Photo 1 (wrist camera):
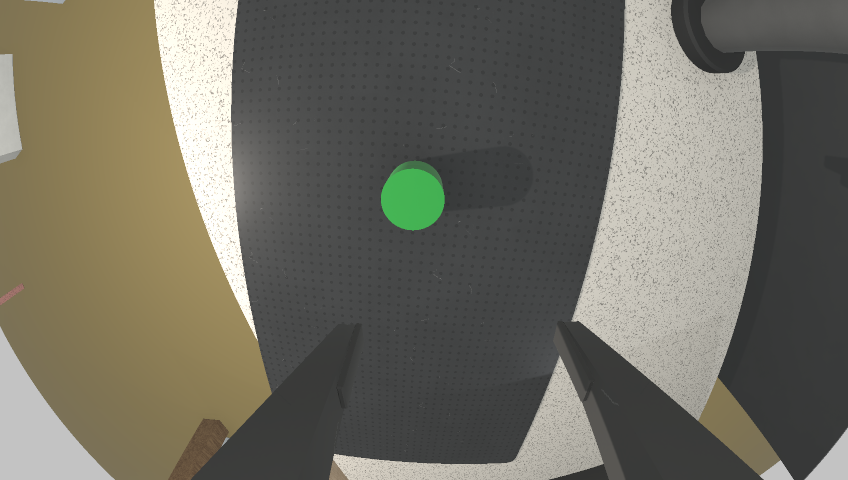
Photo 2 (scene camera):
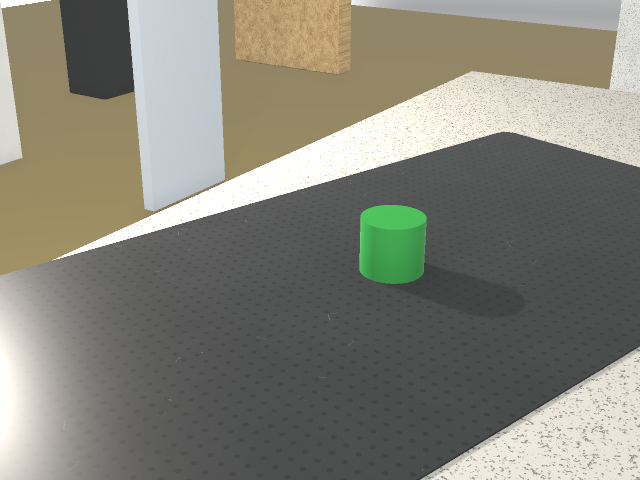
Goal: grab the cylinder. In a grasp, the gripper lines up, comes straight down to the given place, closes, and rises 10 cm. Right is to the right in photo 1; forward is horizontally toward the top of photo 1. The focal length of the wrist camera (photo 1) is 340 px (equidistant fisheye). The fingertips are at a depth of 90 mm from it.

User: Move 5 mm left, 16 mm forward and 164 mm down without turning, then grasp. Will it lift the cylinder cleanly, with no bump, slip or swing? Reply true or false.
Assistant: false
